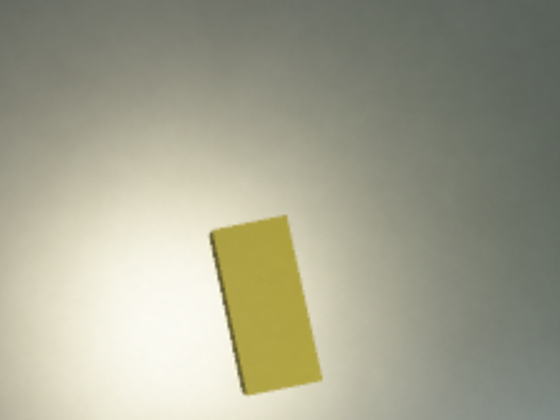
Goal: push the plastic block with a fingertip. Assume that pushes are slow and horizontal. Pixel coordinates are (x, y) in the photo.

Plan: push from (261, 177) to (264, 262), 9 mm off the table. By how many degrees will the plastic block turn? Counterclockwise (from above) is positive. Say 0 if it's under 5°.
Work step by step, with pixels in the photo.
In the photo, it goes mostly down.
The center of mass is at (263, 305).
The push's line passes through the center of mass.
Pushing down, through the center of mass, slides it with almost no turn.
Answer: 0
